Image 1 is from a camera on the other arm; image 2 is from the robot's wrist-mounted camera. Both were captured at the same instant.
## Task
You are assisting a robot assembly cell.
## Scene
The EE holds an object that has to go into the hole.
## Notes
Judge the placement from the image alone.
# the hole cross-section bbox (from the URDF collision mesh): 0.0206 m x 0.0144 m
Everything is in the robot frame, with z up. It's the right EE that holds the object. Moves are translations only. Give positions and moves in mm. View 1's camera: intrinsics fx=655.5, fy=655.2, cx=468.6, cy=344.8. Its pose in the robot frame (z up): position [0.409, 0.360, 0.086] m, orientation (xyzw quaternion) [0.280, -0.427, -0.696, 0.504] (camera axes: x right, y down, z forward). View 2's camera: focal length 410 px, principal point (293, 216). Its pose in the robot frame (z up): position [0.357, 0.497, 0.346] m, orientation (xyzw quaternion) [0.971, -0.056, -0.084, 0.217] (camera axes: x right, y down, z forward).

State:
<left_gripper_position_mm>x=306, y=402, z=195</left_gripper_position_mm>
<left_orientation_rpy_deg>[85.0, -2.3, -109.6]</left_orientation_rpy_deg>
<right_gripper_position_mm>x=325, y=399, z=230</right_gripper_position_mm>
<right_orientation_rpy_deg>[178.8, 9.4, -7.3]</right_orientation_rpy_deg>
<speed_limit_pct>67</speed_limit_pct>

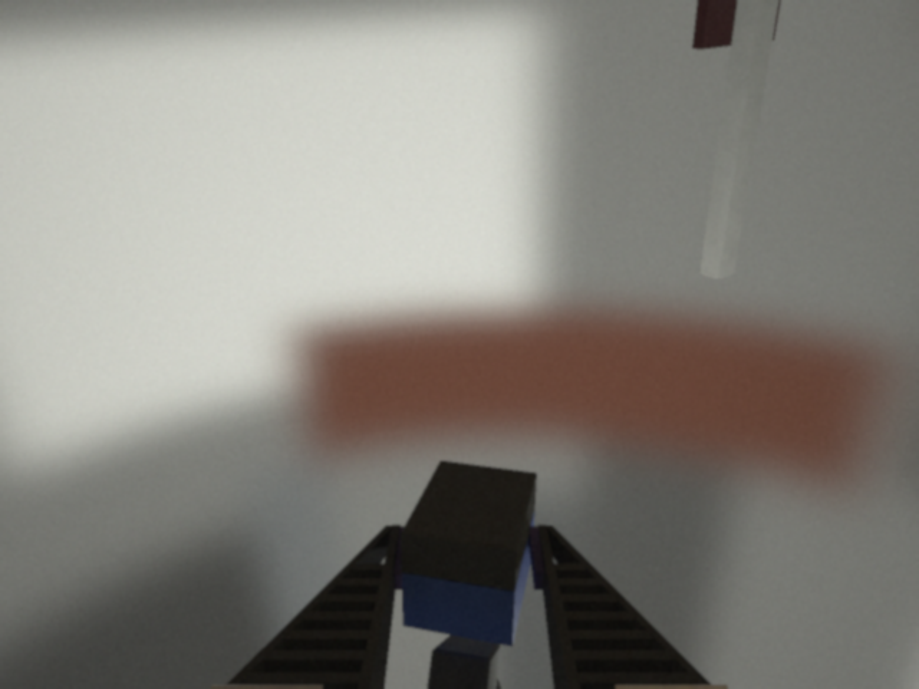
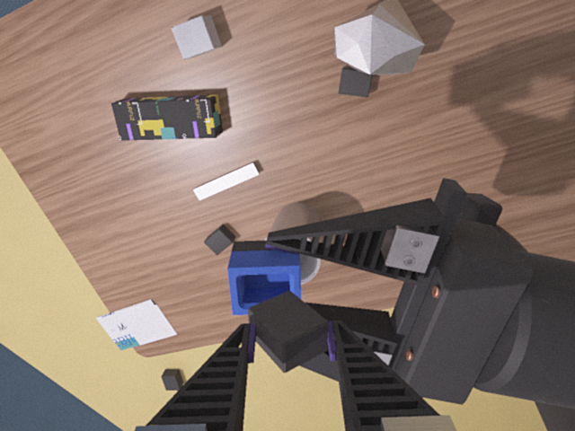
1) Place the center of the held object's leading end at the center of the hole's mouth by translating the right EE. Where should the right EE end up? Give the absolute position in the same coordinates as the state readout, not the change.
x=320, y=399, z=216
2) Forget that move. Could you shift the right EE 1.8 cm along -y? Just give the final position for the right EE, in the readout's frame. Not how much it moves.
x=325, y=381, z=230
